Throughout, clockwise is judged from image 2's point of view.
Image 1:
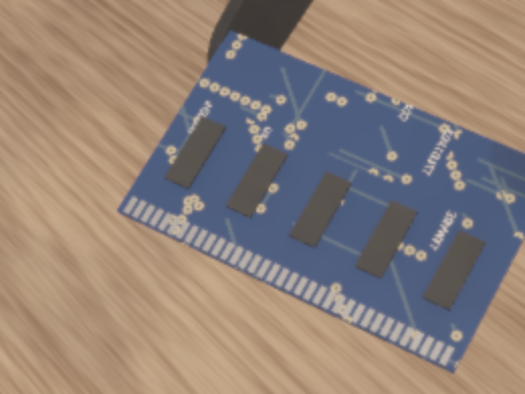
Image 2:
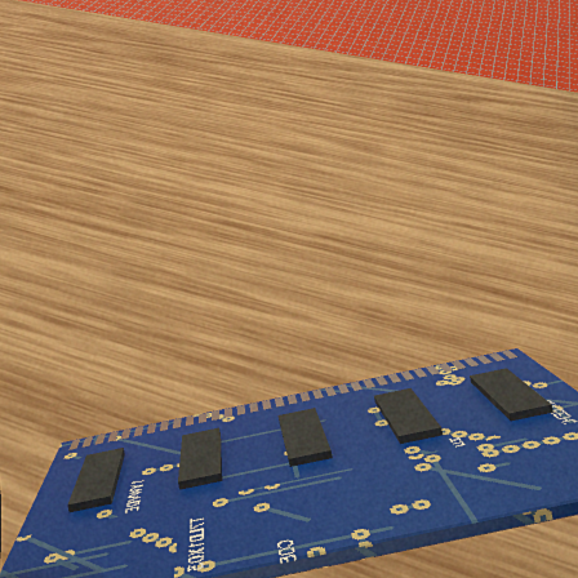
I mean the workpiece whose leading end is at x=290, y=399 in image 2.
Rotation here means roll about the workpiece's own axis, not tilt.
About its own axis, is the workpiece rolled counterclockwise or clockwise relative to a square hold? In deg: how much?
12° counterclockwise
